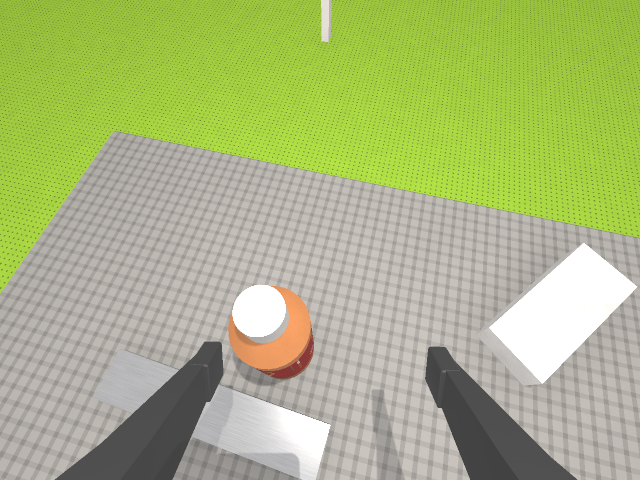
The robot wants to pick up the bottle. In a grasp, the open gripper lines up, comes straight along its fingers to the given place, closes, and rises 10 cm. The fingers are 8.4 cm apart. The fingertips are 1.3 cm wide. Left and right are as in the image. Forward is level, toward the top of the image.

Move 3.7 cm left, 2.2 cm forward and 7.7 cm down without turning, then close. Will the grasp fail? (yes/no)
no

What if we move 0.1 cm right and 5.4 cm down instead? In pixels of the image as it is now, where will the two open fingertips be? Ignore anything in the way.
[250, 370] and [401, 374]

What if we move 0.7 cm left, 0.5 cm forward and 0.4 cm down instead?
[211, 347] and [406, 352]
